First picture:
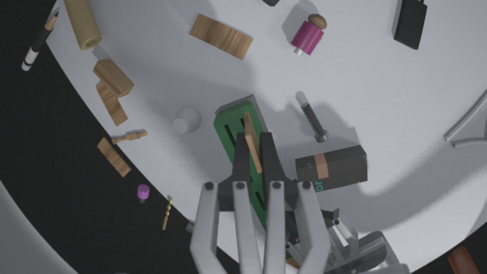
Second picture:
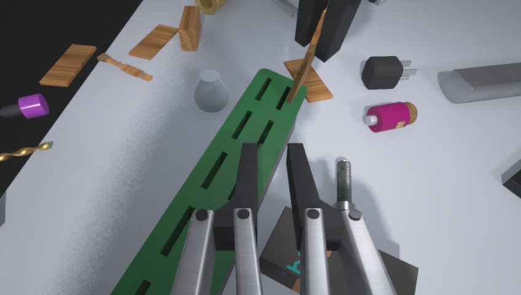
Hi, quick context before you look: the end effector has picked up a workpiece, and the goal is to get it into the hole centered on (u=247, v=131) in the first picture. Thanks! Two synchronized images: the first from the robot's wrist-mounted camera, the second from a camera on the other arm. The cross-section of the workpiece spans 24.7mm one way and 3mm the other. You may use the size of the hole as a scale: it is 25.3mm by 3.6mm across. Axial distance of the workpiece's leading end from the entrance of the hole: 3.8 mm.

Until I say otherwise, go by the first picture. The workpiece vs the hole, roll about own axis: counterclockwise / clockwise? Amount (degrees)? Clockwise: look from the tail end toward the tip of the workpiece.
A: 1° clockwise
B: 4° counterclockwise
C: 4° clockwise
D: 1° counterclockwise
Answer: C
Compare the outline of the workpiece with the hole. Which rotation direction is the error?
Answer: Clockwise
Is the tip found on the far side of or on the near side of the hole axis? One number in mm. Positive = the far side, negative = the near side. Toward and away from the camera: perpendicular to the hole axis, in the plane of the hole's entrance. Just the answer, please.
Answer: -6
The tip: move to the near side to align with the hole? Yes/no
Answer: No
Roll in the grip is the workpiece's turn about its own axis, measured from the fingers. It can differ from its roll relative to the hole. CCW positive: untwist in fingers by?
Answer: -19°
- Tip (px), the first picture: (250, 125)
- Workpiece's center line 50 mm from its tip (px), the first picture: (253, 146)
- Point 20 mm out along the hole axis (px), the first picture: (247, 138)
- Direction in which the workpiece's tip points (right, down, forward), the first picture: [0.00, -0.32, 0.95]
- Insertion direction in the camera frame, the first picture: [0.00, -0.33, 0.95]
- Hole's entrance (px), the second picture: (283, 97)
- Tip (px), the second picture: (294, 92)
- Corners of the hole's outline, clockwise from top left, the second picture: (287, 85), (291, 87), (280, 110), (275, 108)
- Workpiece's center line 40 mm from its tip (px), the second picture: (316, 42)
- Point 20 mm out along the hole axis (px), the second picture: (292, 75)
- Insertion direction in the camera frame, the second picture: [-0.21, 0.57, 0.80]
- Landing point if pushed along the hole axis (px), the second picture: (292, 96)
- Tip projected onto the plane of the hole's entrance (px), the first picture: (250, 123)
